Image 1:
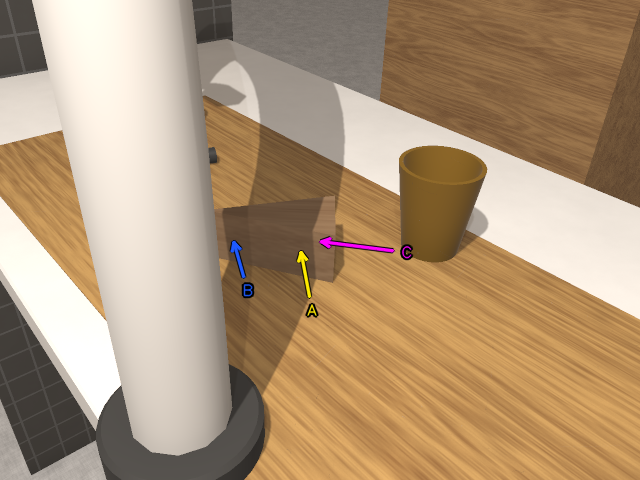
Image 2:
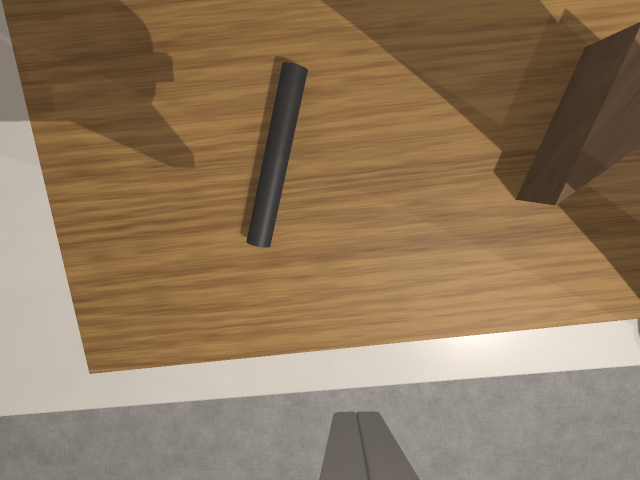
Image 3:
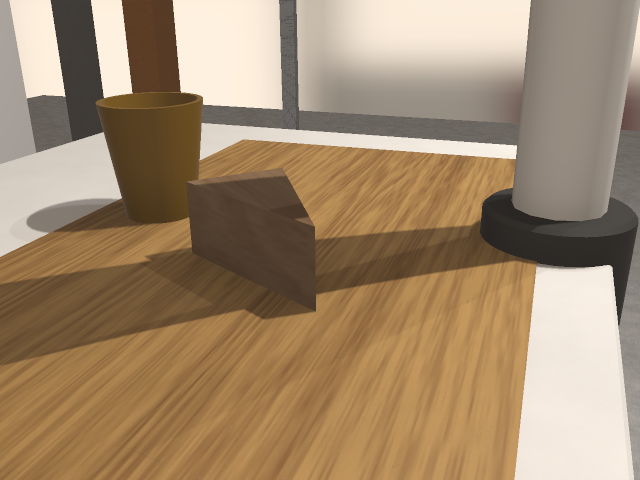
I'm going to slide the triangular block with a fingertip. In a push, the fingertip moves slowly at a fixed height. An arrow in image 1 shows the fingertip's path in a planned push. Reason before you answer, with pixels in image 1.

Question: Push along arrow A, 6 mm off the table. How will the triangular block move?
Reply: Center of mass: (291, 236)
Path: (309, 296) to (301, 252)
Looking along the push, its line passes 8 mm right of the center of mass.
Pushing on the right turns it counterclockwise.
Answer: It slides, and turns counterclockwise by about 30° (seen from above).
